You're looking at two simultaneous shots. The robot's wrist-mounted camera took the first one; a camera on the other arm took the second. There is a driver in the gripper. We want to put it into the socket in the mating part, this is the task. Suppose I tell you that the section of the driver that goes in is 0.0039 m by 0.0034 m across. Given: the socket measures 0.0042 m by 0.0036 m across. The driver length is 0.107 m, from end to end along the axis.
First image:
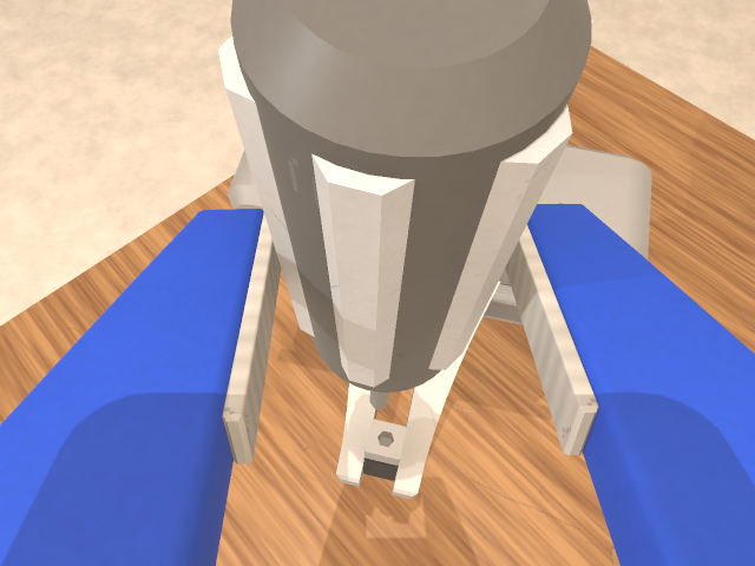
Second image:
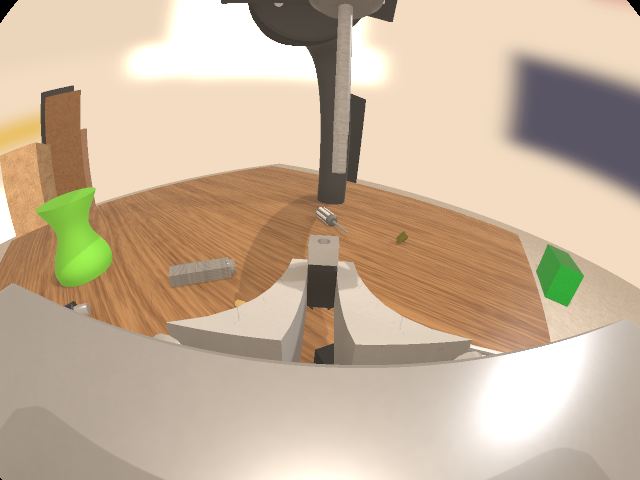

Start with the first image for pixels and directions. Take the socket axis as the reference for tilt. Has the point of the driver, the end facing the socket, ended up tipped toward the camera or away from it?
Away from it

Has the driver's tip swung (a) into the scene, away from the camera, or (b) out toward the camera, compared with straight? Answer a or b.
a

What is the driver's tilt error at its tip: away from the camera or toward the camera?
The tip is off by 7° away from the camera.

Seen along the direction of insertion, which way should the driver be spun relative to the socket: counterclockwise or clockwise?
It should be spun clockwise.

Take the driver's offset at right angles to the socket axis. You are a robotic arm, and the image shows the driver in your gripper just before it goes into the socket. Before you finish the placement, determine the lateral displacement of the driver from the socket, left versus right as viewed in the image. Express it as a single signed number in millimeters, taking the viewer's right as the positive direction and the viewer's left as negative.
-2.7 mm

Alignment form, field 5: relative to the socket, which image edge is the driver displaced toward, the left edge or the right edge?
Left edge

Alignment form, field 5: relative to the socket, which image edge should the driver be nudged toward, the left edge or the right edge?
Right edge

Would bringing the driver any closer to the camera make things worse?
No

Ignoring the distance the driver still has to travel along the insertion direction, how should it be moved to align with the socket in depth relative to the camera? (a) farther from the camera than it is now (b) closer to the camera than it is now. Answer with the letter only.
b

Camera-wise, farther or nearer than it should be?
Farther
